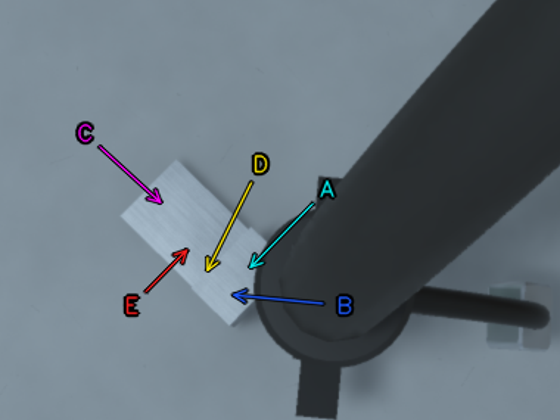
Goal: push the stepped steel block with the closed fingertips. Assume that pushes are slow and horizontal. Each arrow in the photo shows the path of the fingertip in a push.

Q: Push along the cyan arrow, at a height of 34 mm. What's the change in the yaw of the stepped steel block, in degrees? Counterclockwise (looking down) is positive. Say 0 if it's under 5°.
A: -27
